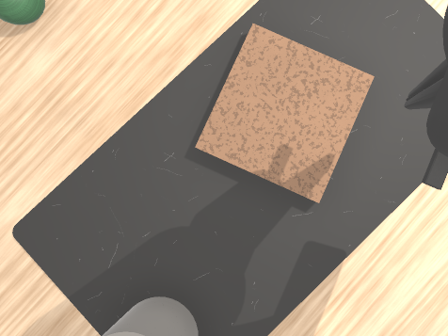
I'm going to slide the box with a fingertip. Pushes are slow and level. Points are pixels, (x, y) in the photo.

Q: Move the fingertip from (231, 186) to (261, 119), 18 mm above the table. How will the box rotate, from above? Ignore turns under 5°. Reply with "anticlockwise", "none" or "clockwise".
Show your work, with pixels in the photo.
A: In the photo, it goes mostly up.
The center of mass is at (285, 113).
The push's line passes left of the center of mass.
Pushing up, left of the center of mass, turns it clockwise.
Answer: clockwise
